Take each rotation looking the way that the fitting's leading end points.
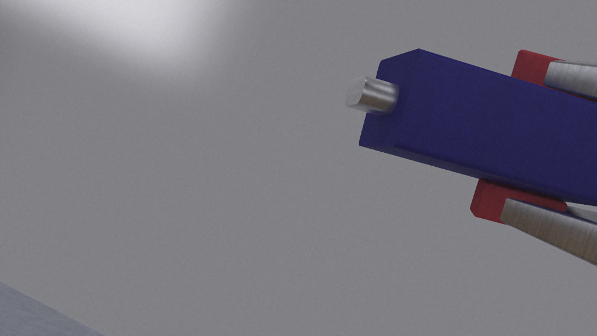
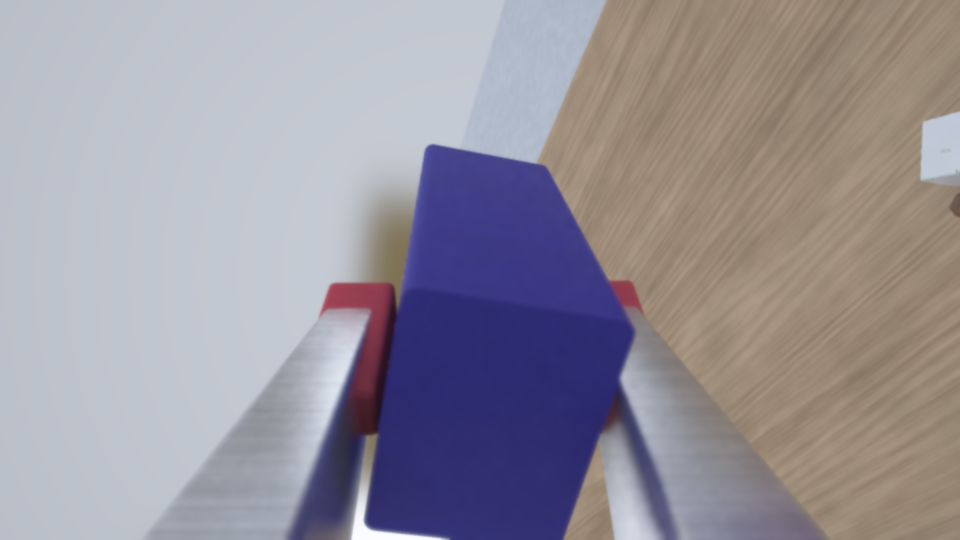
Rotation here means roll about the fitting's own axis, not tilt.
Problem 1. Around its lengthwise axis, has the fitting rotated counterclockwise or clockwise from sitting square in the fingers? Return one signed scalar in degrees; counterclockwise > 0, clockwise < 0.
-12
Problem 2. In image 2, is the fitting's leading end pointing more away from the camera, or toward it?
away
